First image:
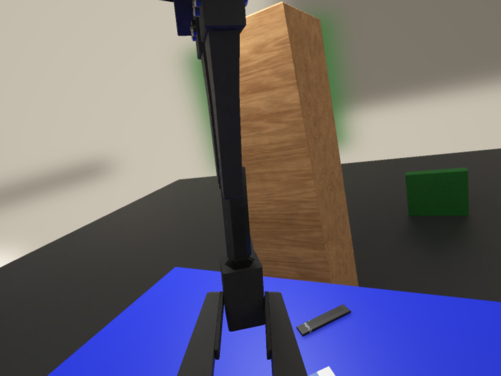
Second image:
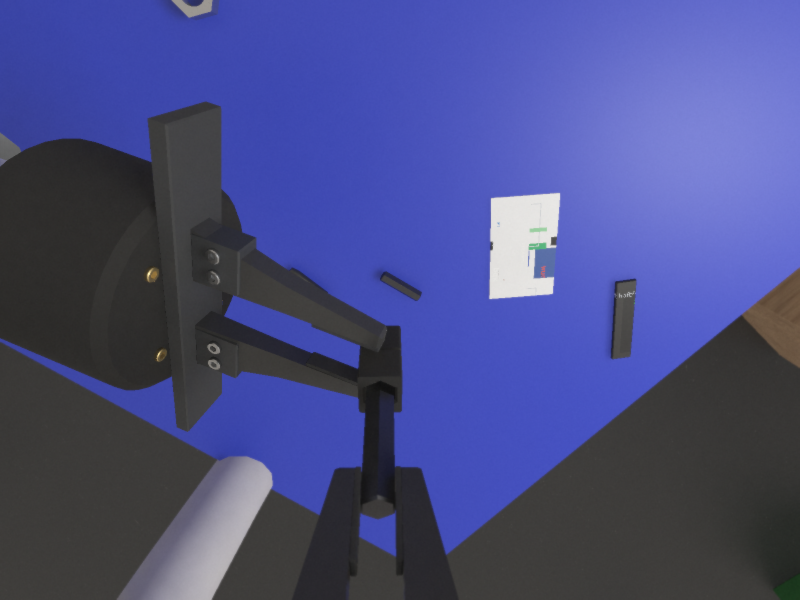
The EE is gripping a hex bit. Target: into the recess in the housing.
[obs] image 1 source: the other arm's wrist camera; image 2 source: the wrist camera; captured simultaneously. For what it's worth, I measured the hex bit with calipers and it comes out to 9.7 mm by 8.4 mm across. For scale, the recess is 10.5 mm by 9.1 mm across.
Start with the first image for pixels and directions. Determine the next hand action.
It's lined up and straight, so guide it straight in.
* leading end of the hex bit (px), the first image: (239, 257)
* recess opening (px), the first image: (240, 261)
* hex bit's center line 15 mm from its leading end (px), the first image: (236, 221)
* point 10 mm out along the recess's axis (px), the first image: (238, 238)
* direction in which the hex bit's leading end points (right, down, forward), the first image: [0.07, 0.96, 0.27]
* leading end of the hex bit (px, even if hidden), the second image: (380, 400)
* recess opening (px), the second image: (380, 395)
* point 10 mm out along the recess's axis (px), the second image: (379, 419)
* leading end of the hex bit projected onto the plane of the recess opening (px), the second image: (380, 395)
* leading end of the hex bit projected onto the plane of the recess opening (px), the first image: (240, 261)
